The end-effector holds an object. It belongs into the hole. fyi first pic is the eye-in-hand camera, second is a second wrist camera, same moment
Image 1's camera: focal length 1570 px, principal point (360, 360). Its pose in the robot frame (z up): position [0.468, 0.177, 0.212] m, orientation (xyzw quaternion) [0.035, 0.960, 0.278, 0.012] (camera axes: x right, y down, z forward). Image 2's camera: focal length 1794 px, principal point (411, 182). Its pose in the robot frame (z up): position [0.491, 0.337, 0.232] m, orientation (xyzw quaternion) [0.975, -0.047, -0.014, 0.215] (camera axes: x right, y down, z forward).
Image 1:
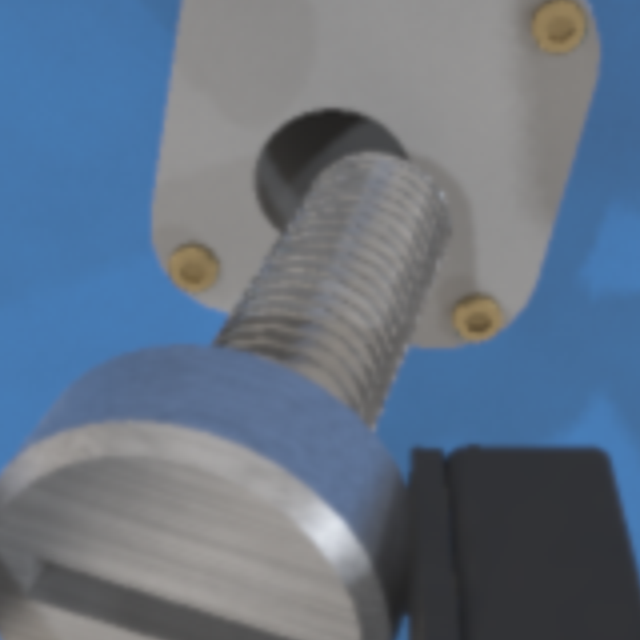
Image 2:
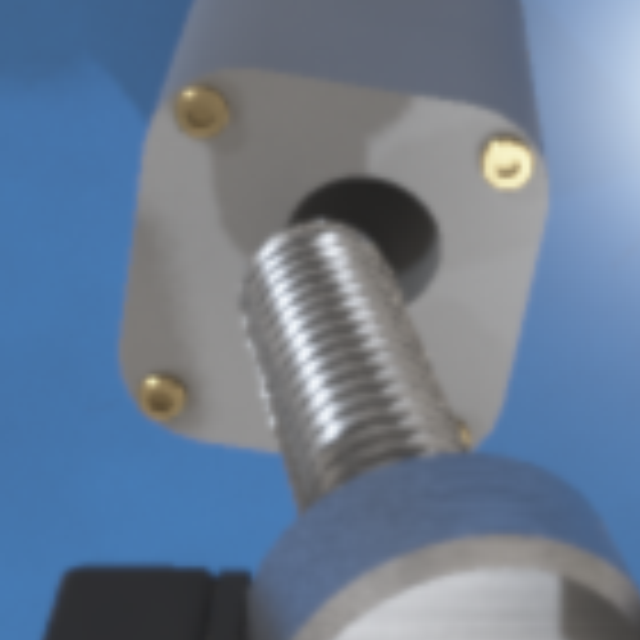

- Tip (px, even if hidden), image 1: (379, 220)
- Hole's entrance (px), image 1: (333, 182)
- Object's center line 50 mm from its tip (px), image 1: (234, 495)
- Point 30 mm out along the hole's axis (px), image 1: (328, 326)
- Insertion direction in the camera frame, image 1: [0.00, -0.53, 0.85]
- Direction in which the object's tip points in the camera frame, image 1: [0.23, -0.50, 0.84]
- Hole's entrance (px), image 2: (362, 248)
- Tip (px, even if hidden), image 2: (312, 285)
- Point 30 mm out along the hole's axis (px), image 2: (352, 394)
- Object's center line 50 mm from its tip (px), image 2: (423, 589)
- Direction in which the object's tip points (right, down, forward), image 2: [-0.22, -0.43, 0.87]
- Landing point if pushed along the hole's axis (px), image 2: (317, 248)
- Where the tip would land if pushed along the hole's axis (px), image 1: (378, 183)

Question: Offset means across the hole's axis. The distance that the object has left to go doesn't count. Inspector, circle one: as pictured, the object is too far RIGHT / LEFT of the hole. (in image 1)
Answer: Right

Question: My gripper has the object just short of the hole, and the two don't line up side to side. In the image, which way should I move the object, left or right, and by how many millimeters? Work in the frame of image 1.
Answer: Left, 5 mm

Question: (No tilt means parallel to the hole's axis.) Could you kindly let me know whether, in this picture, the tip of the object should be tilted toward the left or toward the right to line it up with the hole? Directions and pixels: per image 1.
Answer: The tip should be tilted toward the left.

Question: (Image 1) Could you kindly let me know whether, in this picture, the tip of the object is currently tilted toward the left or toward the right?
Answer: The tip is tilted toward the right.

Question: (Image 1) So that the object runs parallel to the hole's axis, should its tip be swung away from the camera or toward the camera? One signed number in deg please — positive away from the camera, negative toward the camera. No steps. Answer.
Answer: -1
